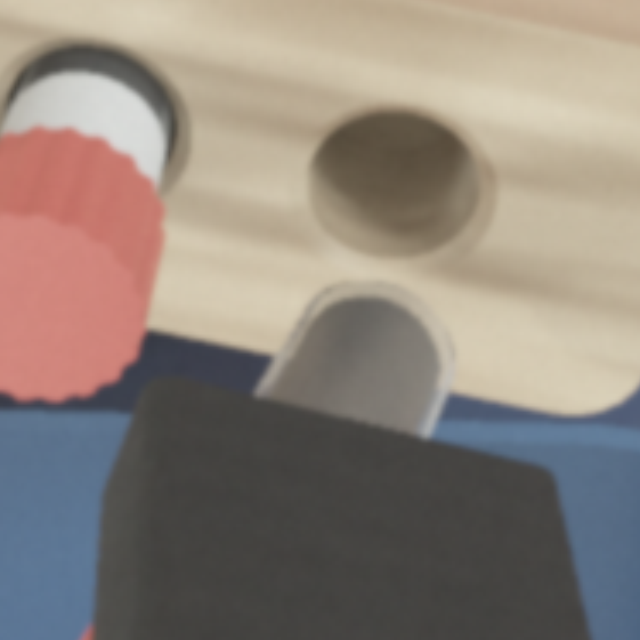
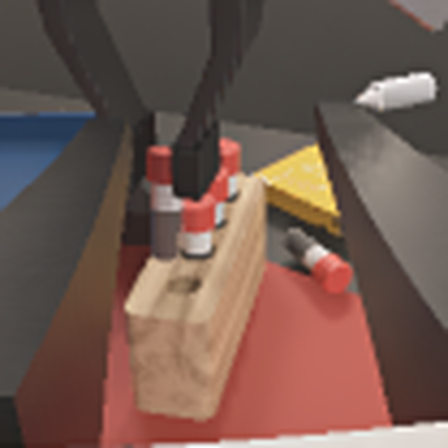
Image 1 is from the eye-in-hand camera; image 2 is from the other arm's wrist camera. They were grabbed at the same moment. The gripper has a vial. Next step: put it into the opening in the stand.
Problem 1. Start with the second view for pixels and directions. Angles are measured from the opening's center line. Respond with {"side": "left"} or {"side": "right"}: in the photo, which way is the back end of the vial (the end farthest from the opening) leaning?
{"side": "right"}
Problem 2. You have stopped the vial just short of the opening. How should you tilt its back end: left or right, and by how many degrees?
Left, 3.8°
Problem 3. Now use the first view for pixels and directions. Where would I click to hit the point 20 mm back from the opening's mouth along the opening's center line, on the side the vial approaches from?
(385,363)
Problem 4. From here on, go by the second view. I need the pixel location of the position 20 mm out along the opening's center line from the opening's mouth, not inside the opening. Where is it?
(180,235)
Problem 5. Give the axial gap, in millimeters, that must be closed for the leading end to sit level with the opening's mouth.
10.4 mm
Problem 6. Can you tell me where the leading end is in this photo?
(165,258)
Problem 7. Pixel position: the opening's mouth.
(182,282)
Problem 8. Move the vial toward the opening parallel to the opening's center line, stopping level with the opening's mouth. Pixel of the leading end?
(166,282)
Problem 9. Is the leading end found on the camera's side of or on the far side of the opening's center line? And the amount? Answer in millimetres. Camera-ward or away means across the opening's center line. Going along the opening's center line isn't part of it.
Far side, 1.0 mm
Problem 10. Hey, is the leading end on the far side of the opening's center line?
Yes
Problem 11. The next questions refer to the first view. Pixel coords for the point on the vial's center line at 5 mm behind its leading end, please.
(358,383)
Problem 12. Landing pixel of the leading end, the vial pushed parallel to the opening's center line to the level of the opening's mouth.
(382,259)
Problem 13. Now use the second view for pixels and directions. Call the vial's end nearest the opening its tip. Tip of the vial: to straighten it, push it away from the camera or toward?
Away
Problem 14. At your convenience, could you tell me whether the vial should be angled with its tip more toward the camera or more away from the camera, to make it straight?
Away
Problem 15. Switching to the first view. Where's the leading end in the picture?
(378,343)
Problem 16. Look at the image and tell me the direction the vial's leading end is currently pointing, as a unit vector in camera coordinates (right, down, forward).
[0.34, -0.51, 0.79]
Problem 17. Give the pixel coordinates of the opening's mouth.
(392,195)
